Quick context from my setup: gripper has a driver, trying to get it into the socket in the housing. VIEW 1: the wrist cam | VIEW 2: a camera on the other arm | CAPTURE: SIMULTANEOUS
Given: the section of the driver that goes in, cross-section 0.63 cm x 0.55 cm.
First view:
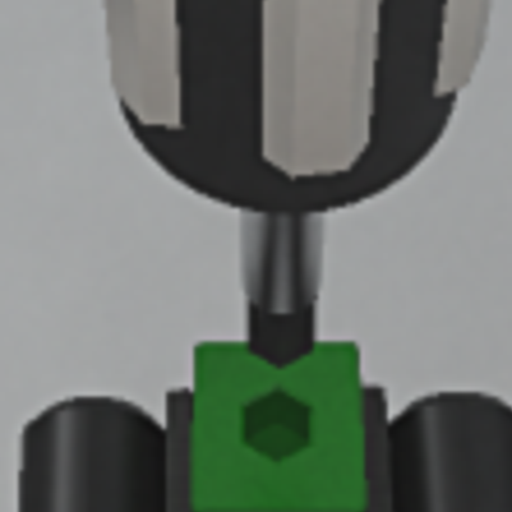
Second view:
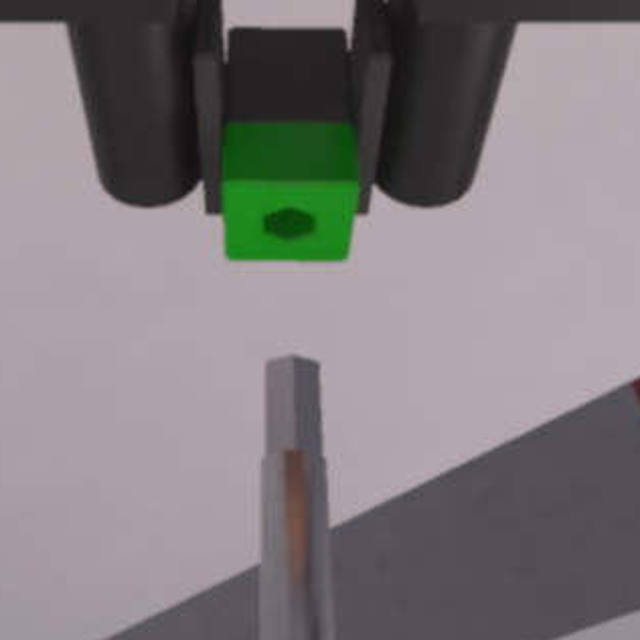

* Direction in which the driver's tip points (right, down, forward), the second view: [0.00, -0.79, 0.62]
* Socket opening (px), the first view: x=277, y=423
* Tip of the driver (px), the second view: x=291, y=365
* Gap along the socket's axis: 17.2 mm
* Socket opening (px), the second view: x=288, y=226
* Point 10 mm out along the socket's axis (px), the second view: x=290, y=303
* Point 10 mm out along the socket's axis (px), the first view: x=278, y=373
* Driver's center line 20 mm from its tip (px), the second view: x=296, y=572
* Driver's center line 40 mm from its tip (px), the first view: x=286, y=65
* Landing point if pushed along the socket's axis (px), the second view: x=288, y=225
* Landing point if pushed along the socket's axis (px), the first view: x=277, y=423
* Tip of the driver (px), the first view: x=279, y=335
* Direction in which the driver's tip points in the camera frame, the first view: [0.01, 0.63, 0.77]
